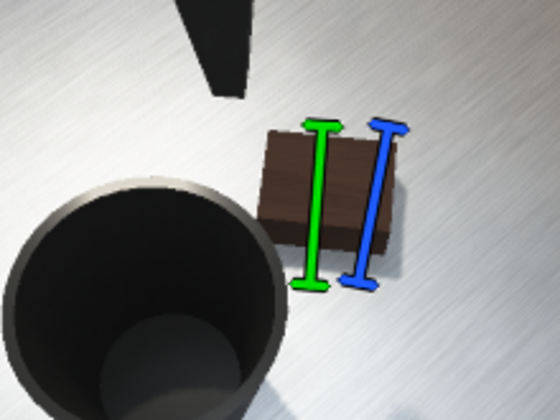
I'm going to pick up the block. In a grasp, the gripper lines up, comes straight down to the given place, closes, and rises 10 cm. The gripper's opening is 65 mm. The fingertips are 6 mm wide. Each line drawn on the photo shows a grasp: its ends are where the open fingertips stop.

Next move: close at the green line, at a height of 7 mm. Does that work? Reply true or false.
true
